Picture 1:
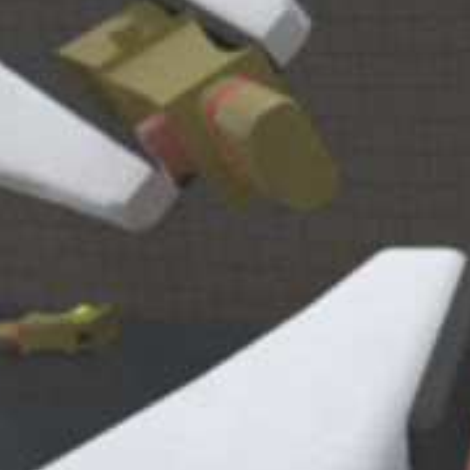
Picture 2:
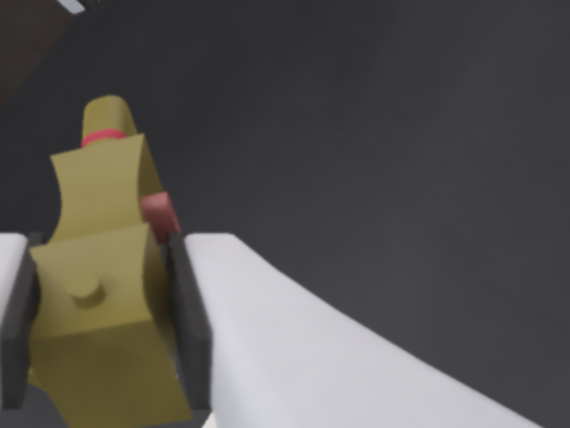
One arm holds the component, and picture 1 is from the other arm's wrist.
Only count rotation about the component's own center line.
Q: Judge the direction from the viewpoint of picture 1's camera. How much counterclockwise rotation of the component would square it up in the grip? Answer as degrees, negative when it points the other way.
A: +17
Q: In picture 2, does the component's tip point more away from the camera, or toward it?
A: away
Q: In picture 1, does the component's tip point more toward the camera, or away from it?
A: toward
